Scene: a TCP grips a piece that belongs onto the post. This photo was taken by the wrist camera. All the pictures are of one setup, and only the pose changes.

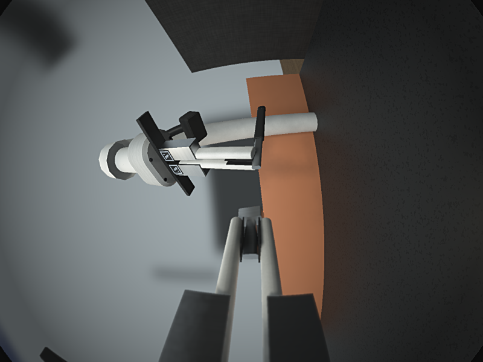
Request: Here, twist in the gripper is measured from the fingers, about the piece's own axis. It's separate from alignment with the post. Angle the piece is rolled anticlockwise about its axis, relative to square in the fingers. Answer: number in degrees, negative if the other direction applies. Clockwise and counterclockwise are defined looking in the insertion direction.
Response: 16
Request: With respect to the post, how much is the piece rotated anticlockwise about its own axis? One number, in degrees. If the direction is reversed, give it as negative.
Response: 2
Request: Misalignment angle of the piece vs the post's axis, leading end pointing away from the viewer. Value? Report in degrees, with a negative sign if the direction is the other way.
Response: 1
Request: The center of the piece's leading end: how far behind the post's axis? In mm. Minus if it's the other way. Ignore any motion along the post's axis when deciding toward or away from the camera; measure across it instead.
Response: 0
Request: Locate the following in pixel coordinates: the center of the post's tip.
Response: (256, 167)

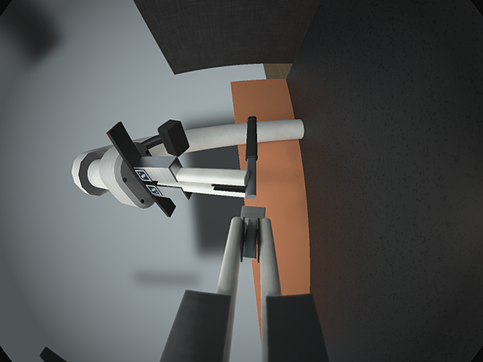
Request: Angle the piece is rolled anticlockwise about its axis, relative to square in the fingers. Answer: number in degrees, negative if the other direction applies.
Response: 5
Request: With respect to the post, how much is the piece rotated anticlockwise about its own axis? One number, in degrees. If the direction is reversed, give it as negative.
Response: -5
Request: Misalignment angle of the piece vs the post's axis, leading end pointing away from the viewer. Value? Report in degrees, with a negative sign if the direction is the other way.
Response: -15
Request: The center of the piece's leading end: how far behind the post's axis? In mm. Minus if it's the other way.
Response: 1
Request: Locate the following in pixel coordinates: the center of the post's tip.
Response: (250, 196)

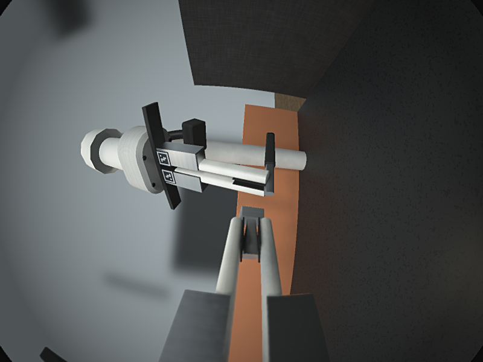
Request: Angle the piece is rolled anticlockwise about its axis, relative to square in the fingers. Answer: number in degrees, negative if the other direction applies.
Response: -11
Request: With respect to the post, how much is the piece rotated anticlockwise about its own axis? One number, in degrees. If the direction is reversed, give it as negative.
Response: -11
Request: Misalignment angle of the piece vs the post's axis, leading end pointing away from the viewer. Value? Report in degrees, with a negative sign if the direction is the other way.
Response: -9
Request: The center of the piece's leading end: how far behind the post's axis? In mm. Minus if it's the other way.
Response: 0
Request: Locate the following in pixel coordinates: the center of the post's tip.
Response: (268, 193)

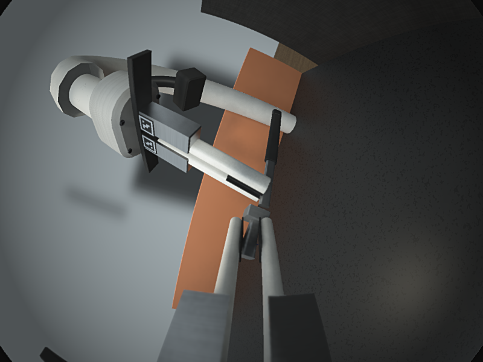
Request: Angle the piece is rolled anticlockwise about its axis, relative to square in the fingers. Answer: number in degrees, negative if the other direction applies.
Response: -23
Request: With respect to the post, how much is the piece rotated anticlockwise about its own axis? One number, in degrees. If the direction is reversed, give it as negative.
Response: -4
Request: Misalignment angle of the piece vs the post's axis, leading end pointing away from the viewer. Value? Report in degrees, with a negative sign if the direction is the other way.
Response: 1
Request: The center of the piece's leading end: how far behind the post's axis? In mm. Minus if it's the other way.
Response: -1
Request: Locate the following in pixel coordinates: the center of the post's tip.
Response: (263, 206)
